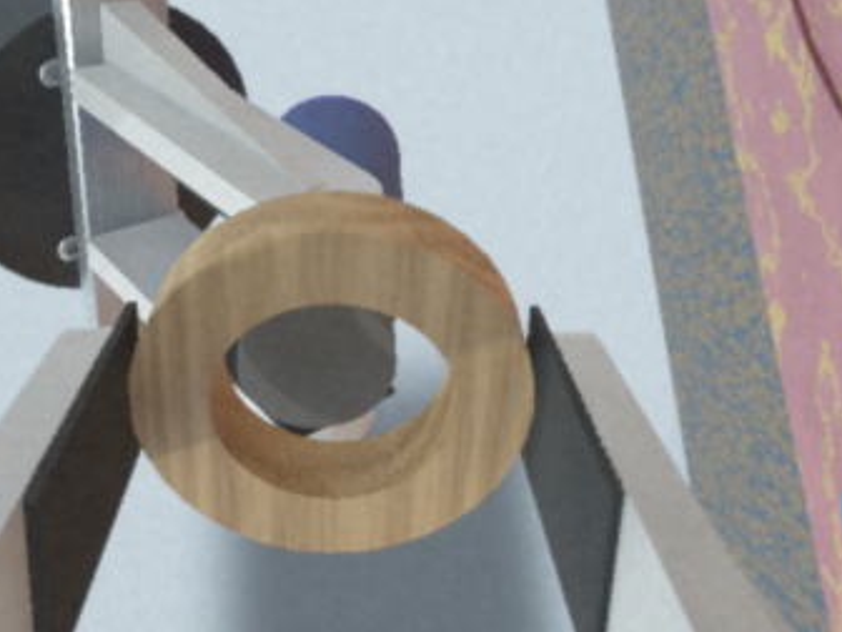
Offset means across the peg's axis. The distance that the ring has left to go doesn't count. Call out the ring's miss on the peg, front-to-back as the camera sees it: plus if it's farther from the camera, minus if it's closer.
-8.5 mm

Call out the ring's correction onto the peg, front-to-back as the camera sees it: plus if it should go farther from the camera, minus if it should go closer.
+8.5 mm

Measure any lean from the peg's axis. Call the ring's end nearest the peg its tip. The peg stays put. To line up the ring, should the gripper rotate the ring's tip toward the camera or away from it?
Rotate the tip 2° away from the camera.

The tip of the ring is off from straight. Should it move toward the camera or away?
away

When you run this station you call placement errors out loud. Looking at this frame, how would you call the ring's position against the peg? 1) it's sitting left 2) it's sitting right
2
